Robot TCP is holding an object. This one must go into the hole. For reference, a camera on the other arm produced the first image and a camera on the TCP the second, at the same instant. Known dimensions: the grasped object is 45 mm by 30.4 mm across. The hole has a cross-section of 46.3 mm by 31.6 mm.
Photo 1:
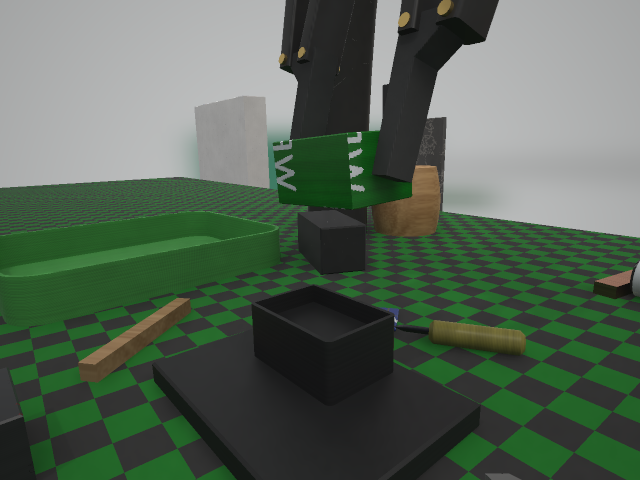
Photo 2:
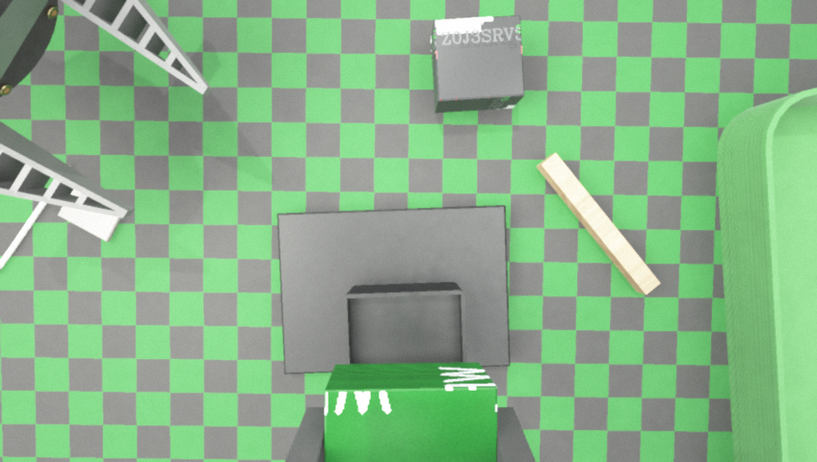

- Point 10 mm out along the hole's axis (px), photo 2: (405, 341)
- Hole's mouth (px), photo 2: (405, 334)
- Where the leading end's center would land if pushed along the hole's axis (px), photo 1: (343, 299)
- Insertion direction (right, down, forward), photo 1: [0.02, 0.97, 0.22]
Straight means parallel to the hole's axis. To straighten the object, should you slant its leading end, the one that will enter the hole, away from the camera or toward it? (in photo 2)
toward
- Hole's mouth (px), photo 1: (319, 308)
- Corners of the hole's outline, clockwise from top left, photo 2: (347, 298), (460, 294), (463, 371), (350, 375)
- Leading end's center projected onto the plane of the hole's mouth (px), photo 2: (407, 367)
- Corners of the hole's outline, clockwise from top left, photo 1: (254, 302), (313, 285), (390, 314), (328, 340)
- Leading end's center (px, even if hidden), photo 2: (407, 411)
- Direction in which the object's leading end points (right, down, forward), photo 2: [-0.05, 0.02, 1.00]
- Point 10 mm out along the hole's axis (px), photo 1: (319, 284)
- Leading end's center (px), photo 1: (342, 200)
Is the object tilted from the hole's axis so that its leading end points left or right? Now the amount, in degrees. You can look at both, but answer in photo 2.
Left, 3°
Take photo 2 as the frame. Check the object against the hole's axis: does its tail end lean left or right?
Right
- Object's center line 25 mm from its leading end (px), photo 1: (337, 135)
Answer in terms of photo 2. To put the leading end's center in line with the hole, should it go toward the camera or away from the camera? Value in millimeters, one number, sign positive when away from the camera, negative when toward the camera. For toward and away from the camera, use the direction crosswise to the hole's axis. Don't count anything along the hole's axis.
-13
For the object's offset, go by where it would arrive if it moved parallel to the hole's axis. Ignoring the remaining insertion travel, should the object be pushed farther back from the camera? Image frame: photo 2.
No.
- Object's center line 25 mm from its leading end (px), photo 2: (411, 448)
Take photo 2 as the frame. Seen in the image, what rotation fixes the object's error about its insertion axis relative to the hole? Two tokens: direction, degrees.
anticlockwise 2
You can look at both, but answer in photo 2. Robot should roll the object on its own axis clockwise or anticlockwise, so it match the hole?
anticlockwise
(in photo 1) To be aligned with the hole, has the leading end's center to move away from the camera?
No
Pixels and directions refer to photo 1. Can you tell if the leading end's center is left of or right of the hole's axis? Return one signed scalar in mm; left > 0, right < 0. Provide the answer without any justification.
-10
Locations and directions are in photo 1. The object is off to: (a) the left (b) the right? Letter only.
b
